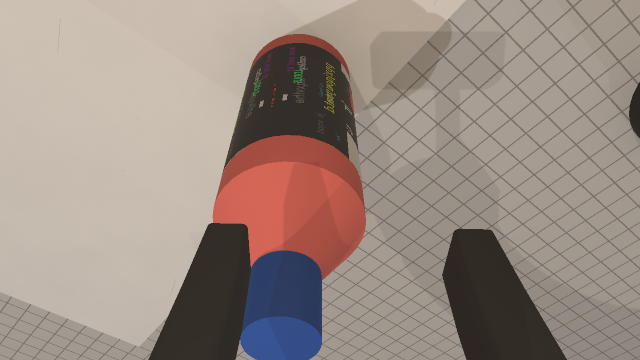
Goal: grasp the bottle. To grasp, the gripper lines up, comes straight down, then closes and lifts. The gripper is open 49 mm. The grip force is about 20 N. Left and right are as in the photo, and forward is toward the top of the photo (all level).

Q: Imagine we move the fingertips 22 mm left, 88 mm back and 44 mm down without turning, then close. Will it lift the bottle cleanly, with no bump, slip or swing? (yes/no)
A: no

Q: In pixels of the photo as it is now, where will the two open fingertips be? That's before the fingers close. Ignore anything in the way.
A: (226, 323) and (341, 325)

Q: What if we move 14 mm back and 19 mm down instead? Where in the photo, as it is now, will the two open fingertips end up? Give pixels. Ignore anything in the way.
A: (262, 237) and (428, 241)

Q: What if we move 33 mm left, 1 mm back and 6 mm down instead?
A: (124, 238) and (315, 242)

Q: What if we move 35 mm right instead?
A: (392, 249) and (589, 254)

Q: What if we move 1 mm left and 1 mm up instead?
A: (245, 254) and (445, 258)

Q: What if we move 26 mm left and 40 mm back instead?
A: (172, 346) and (338, 349)

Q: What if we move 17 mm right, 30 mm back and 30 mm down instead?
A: (319, 249) and (466, 252)
